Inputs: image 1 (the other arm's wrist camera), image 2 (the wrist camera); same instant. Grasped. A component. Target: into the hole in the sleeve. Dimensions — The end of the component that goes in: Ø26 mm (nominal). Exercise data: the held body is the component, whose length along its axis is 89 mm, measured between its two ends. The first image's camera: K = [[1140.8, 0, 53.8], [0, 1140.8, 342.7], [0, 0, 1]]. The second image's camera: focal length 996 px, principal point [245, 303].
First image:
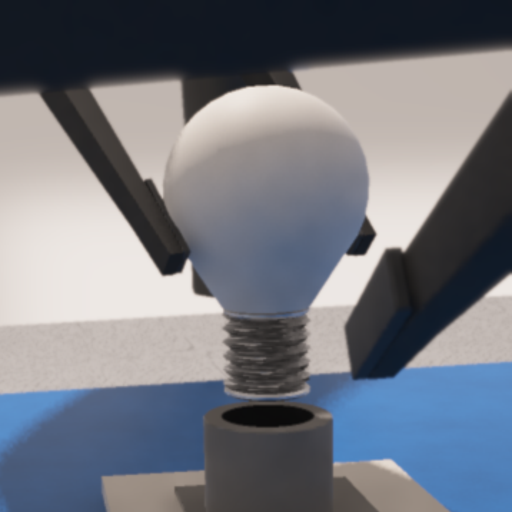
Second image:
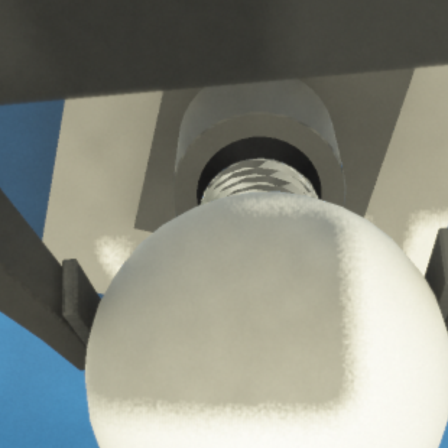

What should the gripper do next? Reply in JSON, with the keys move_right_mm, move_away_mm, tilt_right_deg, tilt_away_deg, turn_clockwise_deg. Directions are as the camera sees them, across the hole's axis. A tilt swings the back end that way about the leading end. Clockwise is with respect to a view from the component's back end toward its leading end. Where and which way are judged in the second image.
{"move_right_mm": 0.3, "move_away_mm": -0.4, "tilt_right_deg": 0, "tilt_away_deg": 0, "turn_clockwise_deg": 0}
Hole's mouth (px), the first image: [267, 415]
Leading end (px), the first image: [266, 392]
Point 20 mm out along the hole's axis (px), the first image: [266, 350]
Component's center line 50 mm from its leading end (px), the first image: [264, 223]
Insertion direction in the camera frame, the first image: [0.05, 0.98, 0.19]
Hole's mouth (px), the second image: [259, 195]
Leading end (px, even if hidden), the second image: [258, 211]
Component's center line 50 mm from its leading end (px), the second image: [266, 340]
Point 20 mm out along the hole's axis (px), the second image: [261, 237]
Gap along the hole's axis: 7 mm
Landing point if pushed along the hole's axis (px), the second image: [258, 197]
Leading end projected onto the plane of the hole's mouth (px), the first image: [267, 415]
